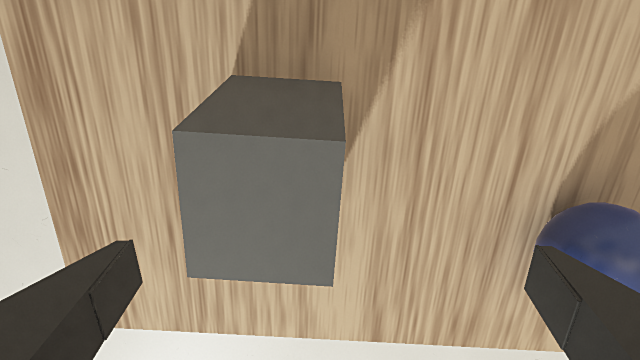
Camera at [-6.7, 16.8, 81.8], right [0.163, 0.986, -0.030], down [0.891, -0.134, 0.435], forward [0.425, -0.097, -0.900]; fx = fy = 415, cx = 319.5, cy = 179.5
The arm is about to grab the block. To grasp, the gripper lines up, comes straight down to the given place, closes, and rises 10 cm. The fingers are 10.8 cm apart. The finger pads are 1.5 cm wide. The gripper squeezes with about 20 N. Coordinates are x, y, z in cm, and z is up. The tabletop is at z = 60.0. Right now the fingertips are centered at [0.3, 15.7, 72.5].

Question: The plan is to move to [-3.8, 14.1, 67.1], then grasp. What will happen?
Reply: The fingers miss it, and close on air.
